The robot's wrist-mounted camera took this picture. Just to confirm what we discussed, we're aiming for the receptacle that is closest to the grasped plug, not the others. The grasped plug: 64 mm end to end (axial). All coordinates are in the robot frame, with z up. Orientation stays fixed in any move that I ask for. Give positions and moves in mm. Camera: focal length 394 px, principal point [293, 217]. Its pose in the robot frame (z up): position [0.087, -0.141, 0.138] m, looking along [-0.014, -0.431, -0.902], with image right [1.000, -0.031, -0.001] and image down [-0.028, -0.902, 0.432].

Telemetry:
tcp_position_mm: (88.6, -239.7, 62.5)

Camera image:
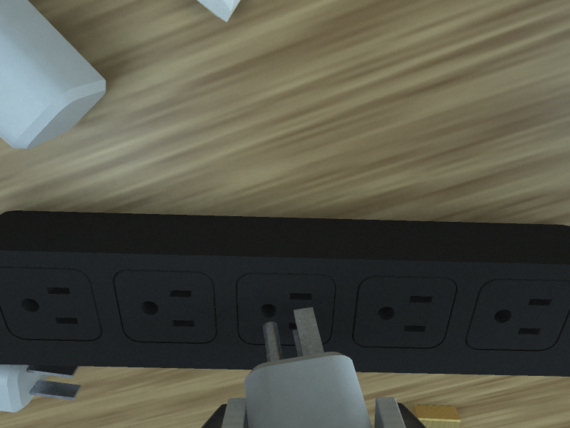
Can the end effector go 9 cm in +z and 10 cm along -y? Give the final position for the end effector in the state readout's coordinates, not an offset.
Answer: (88.6, -339.7, 152.5)
